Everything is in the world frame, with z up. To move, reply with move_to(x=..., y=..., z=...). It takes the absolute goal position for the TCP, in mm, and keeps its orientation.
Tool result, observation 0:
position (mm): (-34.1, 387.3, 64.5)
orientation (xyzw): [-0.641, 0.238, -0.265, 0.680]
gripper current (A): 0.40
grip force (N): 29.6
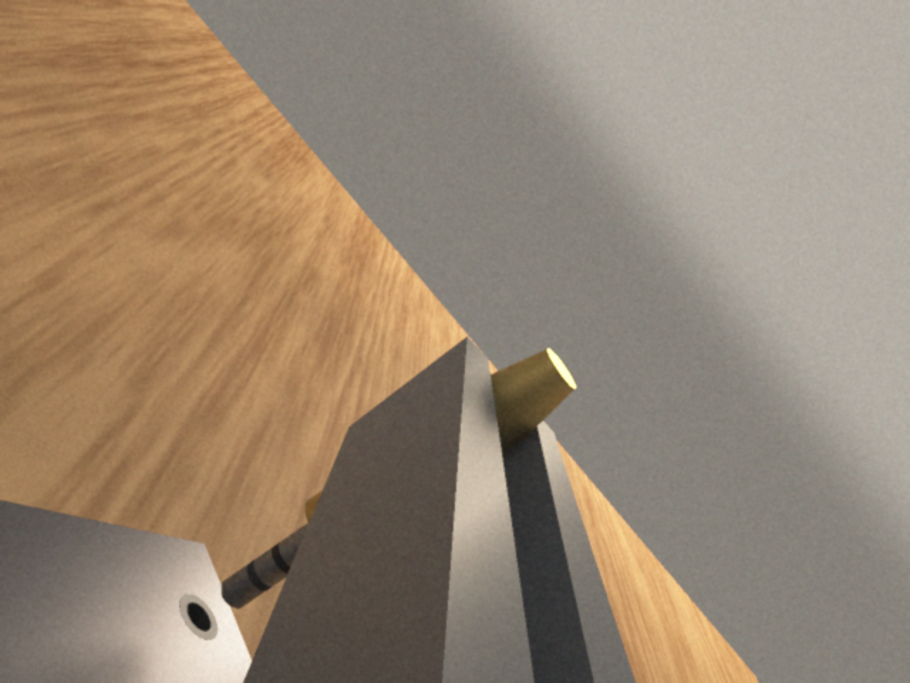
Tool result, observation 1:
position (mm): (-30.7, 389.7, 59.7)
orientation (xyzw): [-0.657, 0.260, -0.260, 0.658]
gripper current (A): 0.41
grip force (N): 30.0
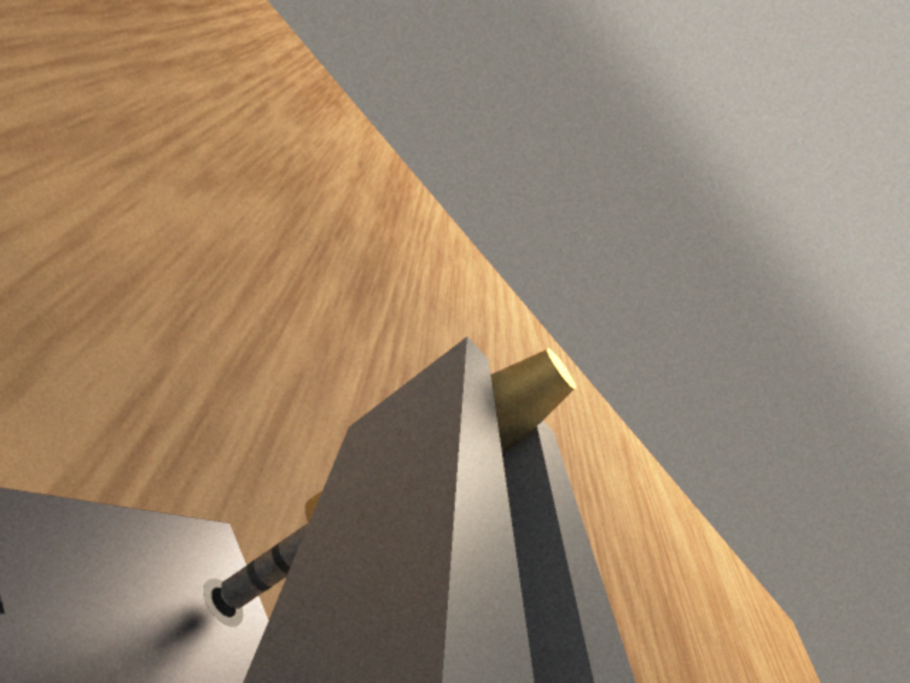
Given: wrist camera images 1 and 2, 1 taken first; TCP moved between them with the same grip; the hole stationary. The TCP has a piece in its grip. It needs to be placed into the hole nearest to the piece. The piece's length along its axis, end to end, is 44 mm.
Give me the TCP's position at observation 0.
(-34.1, 387.3, 64.5)

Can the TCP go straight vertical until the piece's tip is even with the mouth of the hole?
move_to(x=-30.7, y=389.7, z=58.0)
